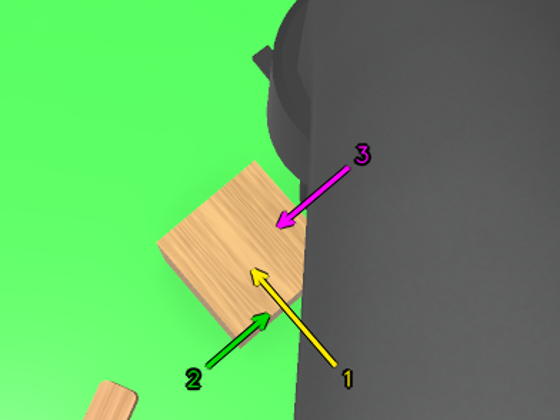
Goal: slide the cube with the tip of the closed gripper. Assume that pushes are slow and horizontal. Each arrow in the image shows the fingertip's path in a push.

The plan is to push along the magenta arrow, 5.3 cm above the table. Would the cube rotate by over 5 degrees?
No
